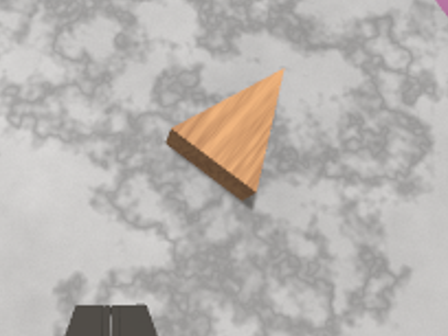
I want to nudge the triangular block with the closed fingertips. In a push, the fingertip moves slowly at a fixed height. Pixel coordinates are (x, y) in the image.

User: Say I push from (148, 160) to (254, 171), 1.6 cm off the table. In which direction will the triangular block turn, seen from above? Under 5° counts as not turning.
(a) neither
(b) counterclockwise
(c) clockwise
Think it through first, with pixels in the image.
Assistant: In the image, it goes mostly right.
The center of mass is at (231, 136).
The push's line passes below the center of mass.
Pushing right, below the center of mass, turns it counterclockwise.
Answer: b
